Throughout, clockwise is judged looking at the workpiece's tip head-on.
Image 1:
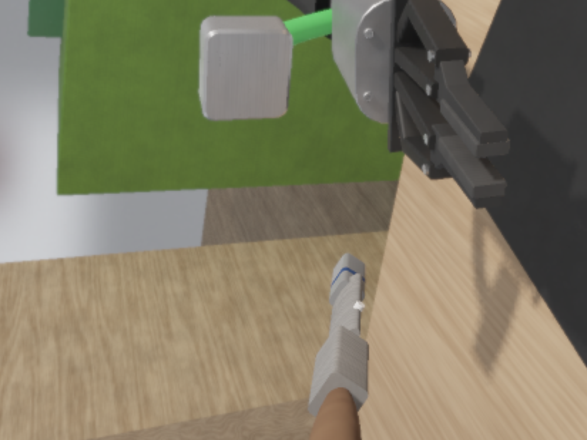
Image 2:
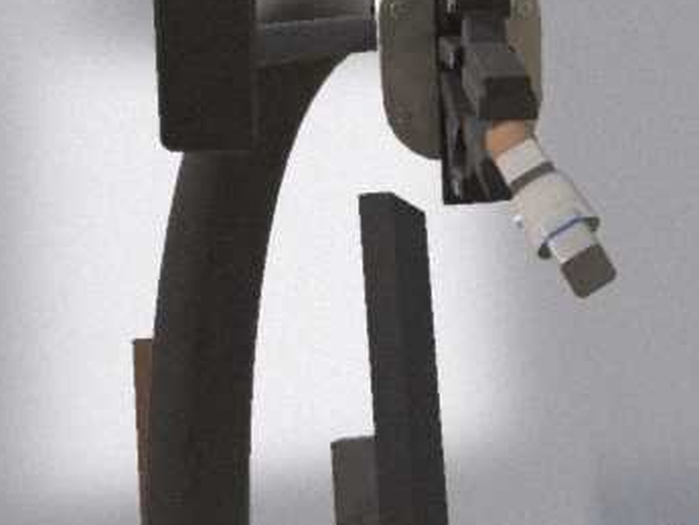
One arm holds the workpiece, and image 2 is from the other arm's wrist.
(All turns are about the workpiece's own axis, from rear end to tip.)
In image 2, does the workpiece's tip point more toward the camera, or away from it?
Toward
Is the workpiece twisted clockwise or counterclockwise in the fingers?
Counterclockwise
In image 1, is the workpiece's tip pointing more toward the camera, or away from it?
Away
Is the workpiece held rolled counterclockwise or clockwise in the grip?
Counterclockwise
